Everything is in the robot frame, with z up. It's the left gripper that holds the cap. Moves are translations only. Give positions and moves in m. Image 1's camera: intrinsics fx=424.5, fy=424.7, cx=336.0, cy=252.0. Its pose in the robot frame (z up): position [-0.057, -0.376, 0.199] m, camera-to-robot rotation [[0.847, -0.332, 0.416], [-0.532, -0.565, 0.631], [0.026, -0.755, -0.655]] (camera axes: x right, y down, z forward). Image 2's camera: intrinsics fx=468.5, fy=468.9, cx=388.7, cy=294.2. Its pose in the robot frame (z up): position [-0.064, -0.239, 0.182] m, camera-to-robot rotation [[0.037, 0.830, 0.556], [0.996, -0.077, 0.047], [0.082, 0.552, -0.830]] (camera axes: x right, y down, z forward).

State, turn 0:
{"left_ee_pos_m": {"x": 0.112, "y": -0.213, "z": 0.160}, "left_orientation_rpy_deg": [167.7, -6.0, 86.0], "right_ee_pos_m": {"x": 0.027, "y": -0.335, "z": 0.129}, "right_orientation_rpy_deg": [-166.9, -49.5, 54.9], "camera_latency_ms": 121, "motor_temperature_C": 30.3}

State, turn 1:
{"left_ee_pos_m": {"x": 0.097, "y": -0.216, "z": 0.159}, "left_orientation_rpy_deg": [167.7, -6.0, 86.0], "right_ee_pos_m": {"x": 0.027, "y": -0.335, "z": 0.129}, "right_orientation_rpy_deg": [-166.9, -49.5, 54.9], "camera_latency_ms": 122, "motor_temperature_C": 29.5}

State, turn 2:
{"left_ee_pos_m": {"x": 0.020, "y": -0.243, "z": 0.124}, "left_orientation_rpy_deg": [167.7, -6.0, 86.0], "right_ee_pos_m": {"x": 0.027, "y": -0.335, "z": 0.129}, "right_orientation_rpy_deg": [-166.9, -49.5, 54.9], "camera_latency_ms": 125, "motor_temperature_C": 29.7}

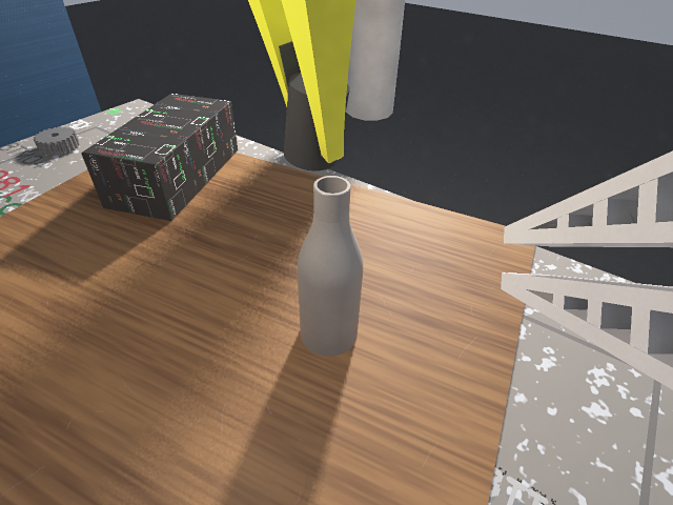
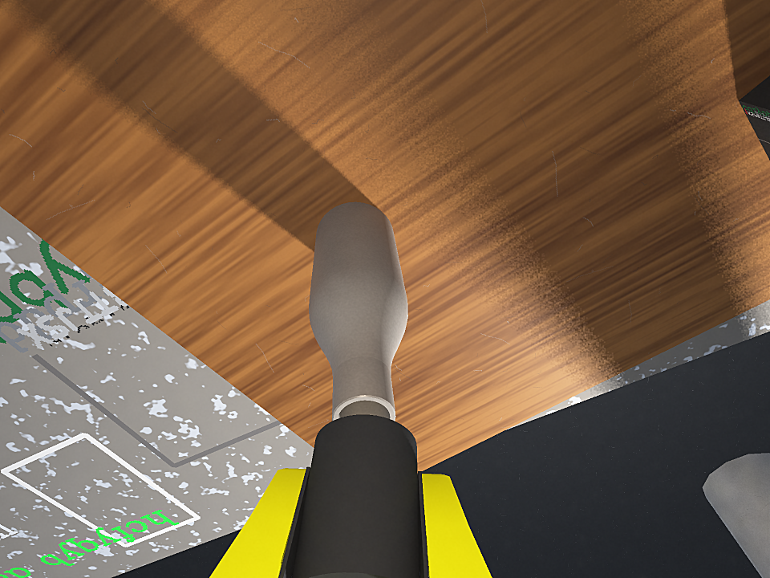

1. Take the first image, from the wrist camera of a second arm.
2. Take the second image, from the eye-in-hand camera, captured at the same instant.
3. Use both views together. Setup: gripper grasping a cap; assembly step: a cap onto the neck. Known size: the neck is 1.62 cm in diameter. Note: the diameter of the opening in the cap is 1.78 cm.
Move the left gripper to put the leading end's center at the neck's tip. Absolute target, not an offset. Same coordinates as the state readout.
{"x": 0.030, "y": -0.244, "z": 0.108}
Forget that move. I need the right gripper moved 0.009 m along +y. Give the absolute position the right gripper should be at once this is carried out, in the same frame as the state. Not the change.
{"x": 0.027, "y": -0.326, "z": 0.129}
